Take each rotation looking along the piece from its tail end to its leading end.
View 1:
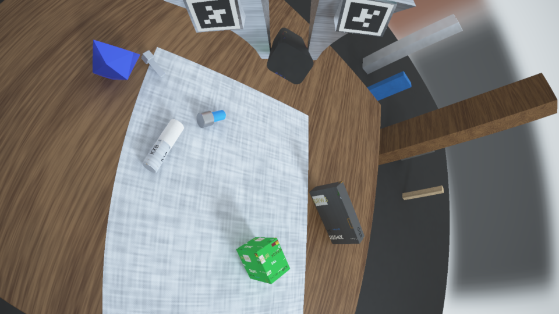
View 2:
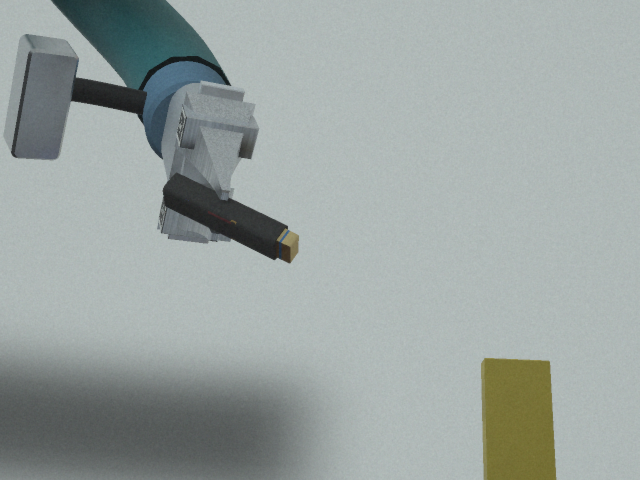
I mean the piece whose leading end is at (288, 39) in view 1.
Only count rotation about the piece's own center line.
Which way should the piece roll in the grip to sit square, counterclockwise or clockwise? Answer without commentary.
Counterclockwise

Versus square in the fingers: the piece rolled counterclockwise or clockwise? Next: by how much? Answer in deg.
30 degrees clockwise
